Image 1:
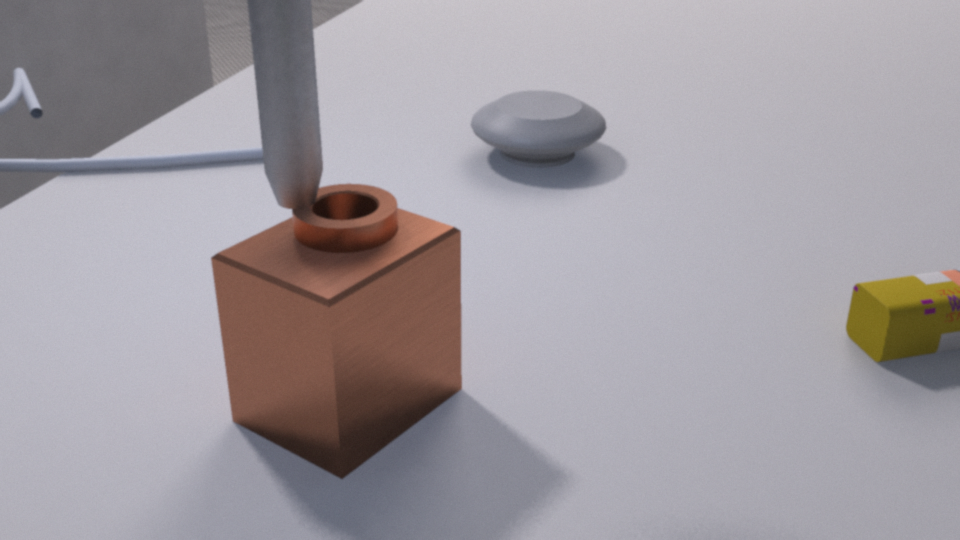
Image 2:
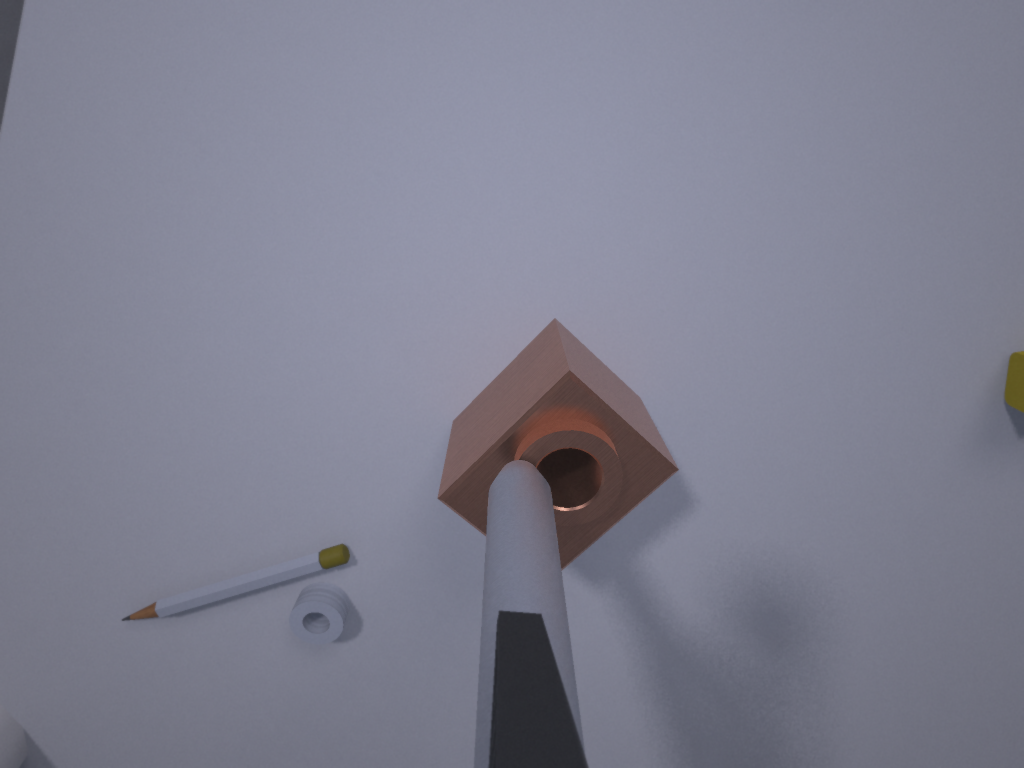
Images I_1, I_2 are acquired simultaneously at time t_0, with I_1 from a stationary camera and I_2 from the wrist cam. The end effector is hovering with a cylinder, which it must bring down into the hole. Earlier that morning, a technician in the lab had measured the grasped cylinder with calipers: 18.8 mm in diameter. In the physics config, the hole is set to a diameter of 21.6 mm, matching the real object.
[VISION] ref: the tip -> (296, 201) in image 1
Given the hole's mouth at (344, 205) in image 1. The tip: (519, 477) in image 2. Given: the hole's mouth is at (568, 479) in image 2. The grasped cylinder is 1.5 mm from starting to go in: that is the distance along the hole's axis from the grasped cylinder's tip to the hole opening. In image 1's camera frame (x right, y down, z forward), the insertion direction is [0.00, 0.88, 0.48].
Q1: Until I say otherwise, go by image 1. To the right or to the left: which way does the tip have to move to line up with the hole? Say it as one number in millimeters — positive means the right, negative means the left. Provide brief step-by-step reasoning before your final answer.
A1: Tip at (296, 201), hole at (344, 205)
Gap along the axis ≈ 1.5 mm
Pushed straight in, it lands at (297, 205)
Its miss has a component of 47.5 px to the left
Scale that way ≈ 3.06 px/mm
Offset = 47.5 / 3.06 = 15.5 mm
Answer: 15.5
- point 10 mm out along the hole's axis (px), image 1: (342, 177)
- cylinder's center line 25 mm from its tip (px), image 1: (290, 129)
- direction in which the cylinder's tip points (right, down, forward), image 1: [0.00, 0.88, 0.48]
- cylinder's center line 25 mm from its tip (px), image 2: (520, 522)
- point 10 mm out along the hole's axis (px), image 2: (571, 496)
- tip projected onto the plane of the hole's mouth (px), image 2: (519, 475)
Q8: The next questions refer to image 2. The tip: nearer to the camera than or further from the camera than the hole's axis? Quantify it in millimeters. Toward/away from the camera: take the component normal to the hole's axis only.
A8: 3.4 mm nearer
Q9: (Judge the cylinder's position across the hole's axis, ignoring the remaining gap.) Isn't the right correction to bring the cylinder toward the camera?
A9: No
